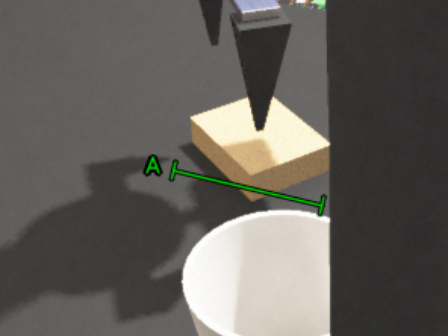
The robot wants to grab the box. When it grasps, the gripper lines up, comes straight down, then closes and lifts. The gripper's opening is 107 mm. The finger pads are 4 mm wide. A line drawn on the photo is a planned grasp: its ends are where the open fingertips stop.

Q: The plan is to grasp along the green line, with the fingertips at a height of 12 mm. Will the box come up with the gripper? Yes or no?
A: No
